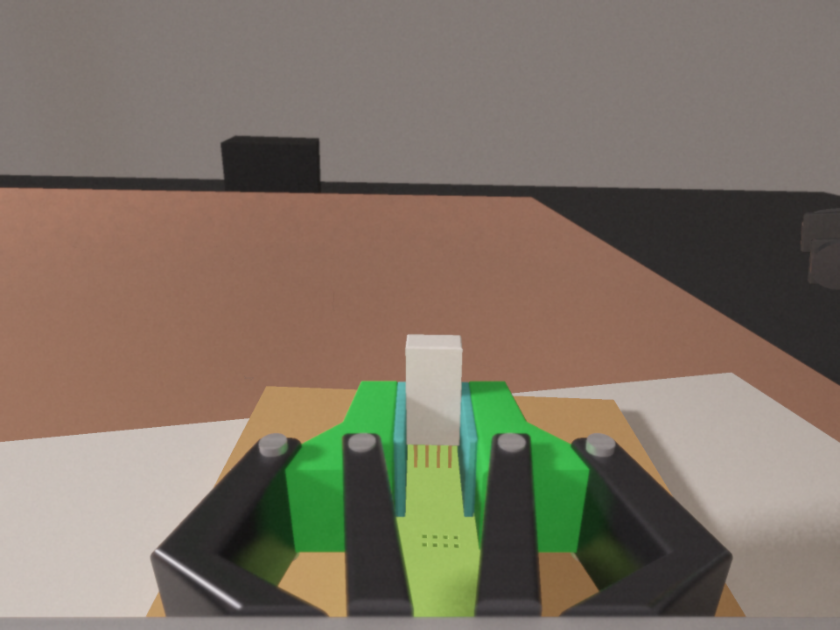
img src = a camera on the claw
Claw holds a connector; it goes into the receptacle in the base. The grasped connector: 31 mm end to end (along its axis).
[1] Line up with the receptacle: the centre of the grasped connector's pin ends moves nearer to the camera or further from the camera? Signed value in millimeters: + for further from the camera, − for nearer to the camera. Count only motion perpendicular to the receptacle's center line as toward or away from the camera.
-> -1
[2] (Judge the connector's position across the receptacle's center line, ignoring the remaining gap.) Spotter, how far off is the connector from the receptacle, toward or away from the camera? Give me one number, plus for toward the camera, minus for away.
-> -1 mm
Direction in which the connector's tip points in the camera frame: [0.00, 0.92, 0.39]
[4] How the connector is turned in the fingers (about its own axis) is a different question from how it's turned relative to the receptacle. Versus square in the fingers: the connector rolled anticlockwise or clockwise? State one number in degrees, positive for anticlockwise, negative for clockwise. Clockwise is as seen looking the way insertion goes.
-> -2
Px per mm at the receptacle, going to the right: 4.2
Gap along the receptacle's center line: 22 mm
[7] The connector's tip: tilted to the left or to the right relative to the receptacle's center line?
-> Right
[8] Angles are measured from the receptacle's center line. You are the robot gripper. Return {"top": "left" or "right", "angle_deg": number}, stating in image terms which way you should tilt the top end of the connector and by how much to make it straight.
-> {"top": "right", "angle_deg": 2}
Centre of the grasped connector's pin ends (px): [432, 463]
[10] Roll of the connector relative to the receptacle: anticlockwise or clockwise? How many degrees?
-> Clockwise, 2 deg
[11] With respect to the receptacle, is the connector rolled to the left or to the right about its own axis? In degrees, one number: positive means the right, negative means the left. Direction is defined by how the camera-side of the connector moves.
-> -2
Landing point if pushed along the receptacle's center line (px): [428, 537]
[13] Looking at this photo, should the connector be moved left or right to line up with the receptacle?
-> It should be moved right.
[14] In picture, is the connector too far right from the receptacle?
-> No
